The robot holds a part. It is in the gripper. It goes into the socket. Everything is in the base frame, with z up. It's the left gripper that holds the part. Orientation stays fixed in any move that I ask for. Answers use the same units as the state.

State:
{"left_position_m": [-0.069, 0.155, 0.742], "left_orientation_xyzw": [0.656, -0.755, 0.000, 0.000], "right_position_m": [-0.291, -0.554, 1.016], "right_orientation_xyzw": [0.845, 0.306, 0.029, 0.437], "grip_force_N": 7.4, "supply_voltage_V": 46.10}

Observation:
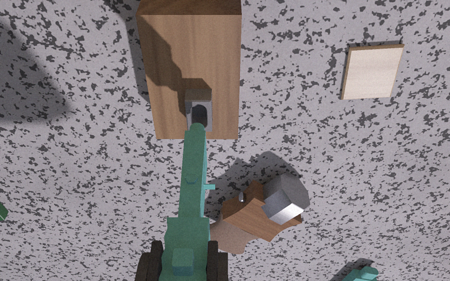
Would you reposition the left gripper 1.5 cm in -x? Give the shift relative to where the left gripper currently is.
[-0.015, 0.000, 0.000]
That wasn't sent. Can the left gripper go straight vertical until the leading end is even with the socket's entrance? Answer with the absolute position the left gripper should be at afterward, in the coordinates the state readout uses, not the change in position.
[-0.069, 0.155, 0.734]
